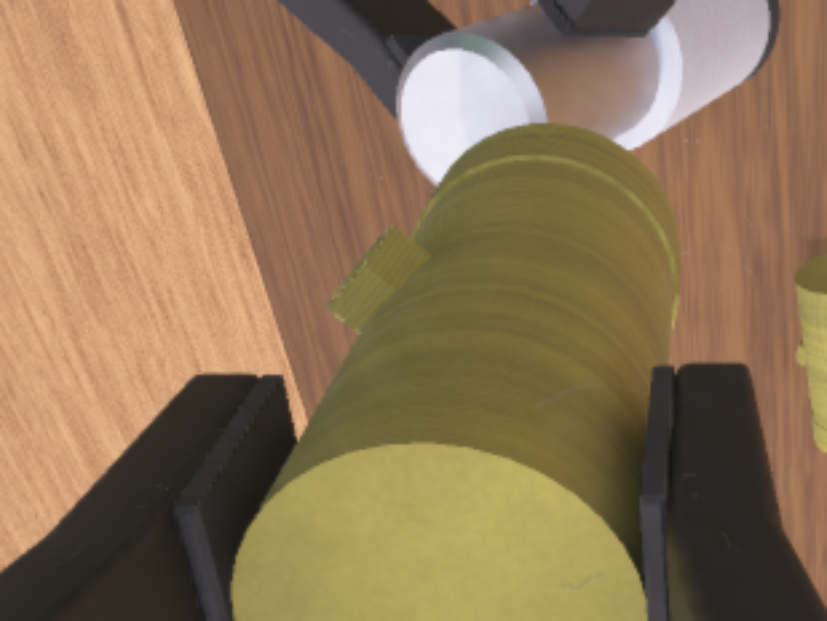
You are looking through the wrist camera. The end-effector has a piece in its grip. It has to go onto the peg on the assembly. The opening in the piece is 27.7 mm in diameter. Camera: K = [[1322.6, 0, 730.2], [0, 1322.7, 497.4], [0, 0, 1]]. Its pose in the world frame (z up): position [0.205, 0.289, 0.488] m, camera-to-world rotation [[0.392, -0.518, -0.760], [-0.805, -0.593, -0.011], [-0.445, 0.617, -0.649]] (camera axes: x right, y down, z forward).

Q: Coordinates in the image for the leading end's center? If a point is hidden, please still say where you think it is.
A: [554, 249]

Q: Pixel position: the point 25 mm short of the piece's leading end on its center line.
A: [533, 319]

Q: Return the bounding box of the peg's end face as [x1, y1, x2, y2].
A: [401, 49, 529, 195]

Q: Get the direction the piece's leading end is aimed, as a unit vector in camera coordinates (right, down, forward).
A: [-0.01, -0.52, 0.86]

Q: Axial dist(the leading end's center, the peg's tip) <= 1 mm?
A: no

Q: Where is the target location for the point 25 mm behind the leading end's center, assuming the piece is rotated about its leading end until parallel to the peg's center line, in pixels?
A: [468, 309]

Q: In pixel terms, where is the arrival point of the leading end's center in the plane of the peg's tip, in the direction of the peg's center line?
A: [589, 225]

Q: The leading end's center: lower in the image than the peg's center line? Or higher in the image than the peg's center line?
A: lower

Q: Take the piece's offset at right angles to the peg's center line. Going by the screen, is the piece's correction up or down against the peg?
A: The correction is up on the screen.

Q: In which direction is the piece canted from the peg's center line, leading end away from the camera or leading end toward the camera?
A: away

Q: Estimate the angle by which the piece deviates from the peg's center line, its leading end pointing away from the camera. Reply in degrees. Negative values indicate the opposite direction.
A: 16

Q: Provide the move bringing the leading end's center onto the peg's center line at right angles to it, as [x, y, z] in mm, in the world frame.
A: [1.1, 23.8, -0.3]

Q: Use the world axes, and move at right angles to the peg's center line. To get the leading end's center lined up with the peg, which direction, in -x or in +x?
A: +x

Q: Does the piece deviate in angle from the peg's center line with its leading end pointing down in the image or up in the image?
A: up

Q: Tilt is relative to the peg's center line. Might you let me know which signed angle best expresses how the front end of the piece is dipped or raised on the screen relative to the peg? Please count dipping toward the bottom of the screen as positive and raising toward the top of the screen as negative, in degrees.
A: -11°

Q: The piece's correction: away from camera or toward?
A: Away from the camera.

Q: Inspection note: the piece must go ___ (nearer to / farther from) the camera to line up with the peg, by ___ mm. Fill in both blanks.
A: Farther from, 10 mm

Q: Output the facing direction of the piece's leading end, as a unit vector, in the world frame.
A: [-0.39, 0.30, -0.87]

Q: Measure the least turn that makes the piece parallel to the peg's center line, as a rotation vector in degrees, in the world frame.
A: [-17, -9, 5]

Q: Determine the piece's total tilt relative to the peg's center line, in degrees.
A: 20
